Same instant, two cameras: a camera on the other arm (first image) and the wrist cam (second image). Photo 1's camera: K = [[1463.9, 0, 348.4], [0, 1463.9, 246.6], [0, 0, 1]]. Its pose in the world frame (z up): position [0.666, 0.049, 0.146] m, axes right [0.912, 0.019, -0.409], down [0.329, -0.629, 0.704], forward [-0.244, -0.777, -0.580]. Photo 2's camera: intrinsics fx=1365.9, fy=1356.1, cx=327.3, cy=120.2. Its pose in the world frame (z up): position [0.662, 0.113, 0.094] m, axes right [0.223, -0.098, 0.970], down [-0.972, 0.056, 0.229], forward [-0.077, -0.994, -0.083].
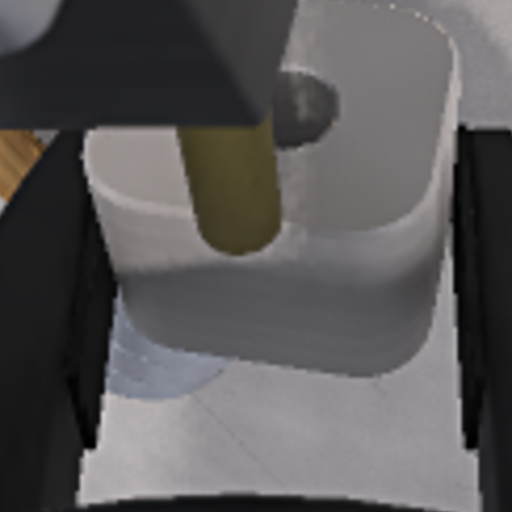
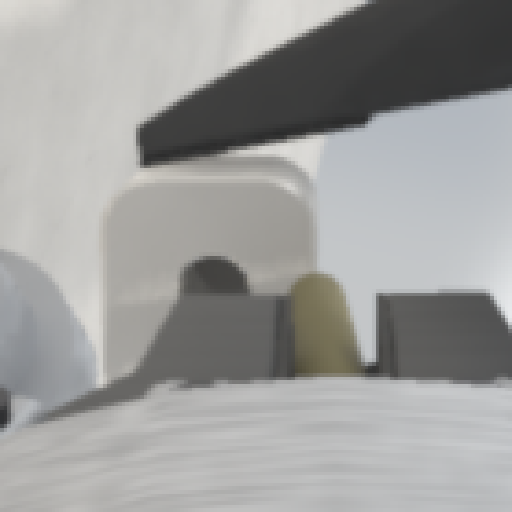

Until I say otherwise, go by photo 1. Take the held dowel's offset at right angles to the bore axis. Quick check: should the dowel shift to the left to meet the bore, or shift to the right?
It should shift to the right.
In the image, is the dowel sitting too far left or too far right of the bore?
Left
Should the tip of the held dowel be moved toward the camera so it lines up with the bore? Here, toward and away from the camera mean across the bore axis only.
no
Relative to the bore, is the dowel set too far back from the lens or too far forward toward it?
Too far forward toward the lens, 10.5 mm.
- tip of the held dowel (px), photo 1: (239, 218)
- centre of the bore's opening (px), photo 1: (286, 106)
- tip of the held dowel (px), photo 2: (316, 301)
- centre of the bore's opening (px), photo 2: (213, 291)
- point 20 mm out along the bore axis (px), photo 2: (195, 334)
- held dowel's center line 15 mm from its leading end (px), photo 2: (321, 333)
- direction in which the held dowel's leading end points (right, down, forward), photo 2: [-0.04, -0.08, 1.00]
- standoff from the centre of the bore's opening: 0.3 mm
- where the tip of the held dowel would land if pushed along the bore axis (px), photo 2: (316, 300)
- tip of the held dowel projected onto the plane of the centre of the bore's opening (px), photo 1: (240, 220)
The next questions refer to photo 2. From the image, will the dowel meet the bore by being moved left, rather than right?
Yes
